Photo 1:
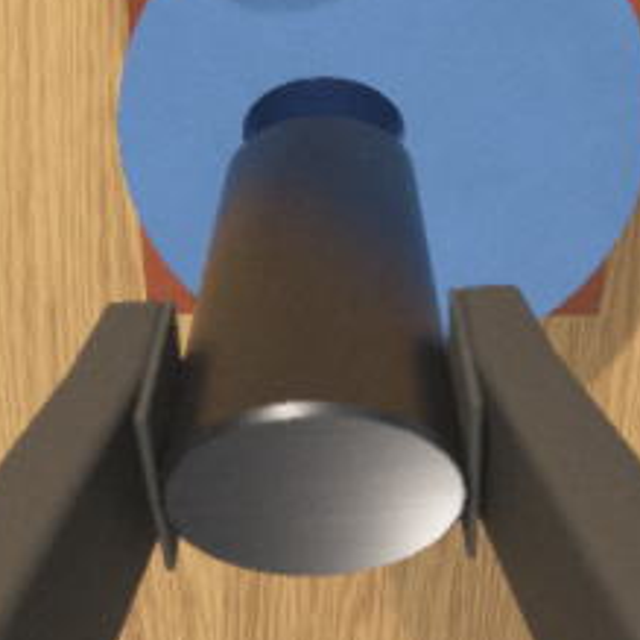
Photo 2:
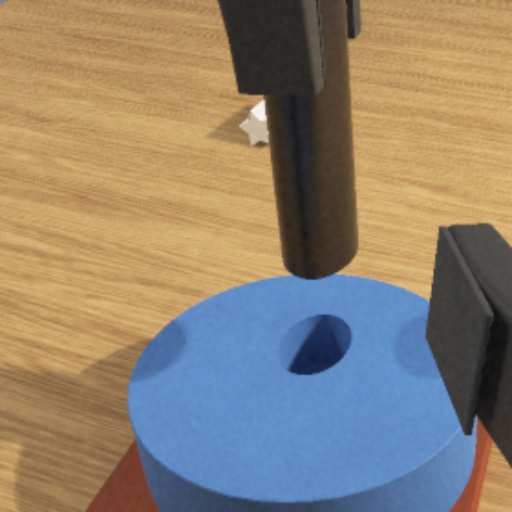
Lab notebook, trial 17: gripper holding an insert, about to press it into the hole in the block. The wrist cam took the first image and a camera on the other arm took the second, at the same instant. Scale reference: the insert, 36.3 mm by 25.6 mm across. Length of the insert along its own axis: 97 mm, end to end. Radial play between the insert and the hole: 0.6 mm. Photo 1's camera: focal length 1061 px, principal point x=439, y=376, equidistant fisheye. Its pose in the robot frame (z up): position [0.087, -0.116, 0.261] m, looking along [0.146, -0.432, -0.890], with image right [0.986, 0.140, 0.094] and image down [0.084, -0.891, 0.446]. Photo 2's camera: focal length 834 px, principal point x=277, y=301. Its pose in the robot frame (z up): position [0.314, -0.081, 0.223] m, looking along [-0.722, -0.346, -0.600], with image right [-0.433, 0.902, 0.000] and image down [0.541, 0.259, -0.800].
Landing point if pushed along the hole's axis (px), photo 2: x=328, y=344
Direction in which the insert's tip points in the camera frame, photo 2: [0.10, 0.82, 0.57]
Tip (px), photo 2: x=320, y=252
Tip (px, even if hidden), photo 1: x=320, y=176
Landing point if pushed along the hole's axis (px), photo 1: x=322, y=110
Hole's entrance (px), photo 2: x=314, y=343
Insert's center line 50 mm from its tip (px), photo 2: x=309, y=116
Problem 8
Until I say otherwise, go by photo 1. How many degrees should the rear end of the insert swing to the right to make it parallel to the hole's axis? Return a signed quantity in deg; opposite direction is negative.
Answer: 0
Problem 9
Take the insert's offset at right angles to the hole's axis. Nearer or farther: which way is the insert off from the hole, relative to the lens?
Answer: Nearer
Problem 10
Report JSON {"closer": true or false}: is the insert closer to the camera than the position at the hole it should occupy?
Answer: {"closer": true}
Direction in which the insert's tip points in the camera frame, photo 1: [-0.09, -0.54, 0.84]
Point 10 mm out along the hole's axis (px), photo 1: x=323, y=147
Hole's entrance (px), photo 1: x=323, y=132
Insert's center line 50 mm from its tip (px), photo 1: x=316, y=302
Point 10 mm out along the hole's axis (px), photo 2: x=312, y=321
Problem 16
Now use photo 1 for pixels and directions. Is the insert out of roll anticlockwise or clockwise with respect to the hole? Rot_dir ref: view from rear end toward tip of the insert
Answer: Anticlockwise
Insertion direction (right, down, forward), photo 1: [-0.09, -0.54, 0.84]
